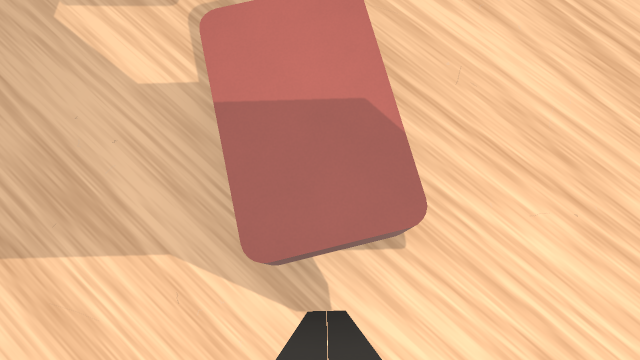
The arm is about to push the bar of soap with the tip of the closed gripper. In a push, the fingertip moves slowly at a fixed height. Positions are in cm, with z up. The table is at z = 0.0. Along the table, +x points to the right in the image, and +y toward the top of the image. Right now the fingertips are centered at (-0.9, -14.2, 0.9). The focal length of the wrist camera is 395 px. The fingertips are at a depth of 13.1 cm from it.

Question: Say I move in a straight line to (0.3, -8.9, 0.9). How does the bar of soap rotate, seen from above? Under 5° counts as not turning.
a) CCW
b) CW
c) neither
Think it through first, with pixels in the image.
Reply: The push goes from (326, 320) to (357, 165).
In the image, it goes mostly up.
The center of mass is at (307, 124). Projected to the push's height, it's at (308, 129).
The push's line passes right of the center of mass.
Pushing up, right of the center of mass, turns it counterclockwise.
Answer: a
